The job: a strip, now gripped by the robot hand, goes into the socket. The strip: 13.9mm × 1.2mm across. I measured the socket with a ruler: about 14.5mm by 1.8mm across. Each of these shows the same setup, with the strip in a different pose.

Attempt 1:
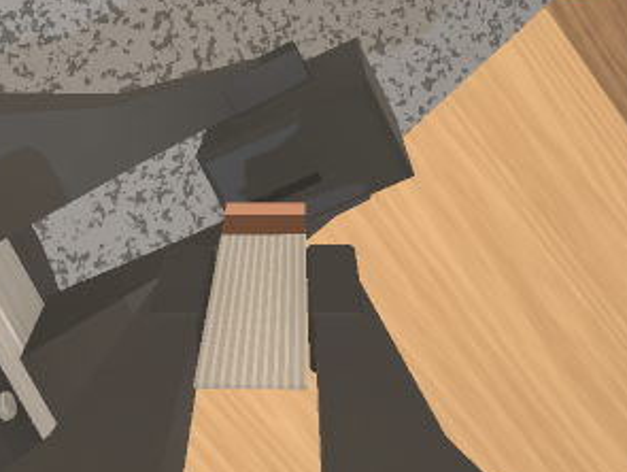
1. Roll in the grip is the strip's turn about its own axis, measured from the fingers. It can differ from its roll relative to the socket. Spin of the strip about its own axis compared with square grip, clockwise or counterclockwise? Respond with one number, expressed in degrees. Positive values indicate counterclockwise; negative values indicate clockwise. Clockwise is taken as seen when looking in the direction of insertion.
0
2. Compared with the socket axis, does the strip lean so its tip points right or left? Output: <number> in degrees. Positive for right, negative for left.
-2
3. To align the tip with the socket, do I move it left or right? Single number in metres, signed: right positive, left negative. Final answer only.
0.0028
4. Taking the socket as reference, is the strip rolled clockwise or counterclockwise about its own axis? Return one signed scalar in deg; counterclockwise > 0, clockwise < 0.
-25
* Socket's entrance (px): (283, 193)

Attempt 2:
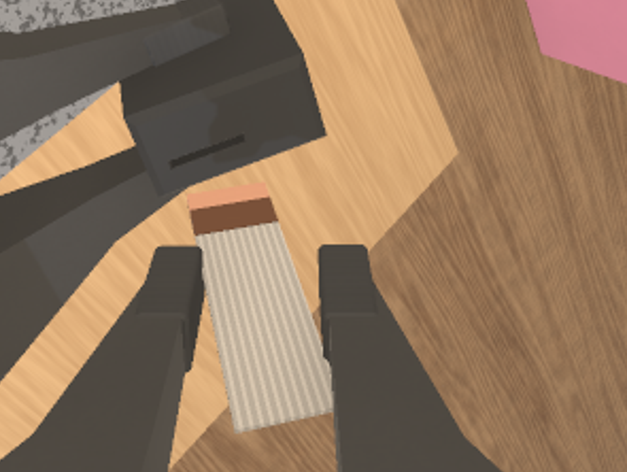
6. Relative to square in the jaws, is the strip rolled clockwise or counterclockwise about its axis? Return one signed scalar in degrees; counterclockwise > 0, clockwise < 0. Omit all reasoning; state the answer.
-2
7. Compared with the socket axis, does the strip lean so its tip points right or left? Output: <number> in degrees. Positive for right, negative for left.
0
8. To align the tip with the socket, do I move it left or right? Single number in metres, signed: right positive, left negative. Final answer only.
-0.0014
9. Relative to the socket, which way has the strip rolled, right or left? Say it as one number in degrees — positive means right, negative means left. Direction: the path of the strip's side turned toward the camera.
14
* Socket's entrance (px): (207, 152)

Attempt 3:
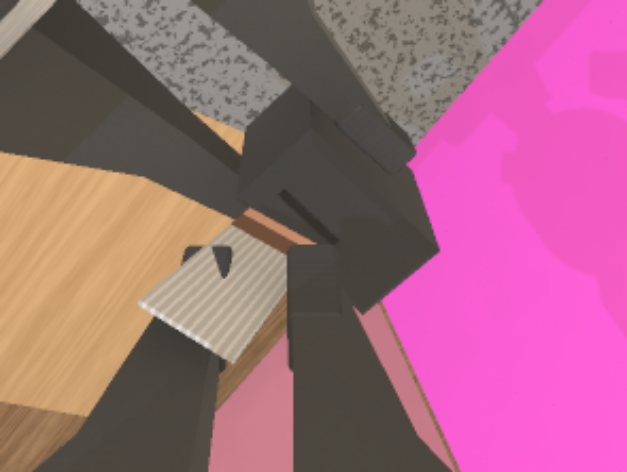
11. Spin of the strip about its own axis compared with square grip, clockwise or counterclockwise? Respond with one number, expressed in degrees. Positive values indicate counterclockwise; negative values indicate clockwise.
-25
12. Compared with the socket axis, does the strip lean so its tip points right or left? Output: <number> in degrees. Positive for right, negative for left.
15
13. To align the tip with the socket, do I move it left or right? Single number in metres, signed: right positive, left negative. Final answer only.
0.0047
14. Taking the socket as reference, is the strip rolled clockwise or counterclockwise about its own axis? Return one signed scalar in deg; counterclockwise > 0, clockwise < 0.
24
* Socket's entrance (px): (308, 218)
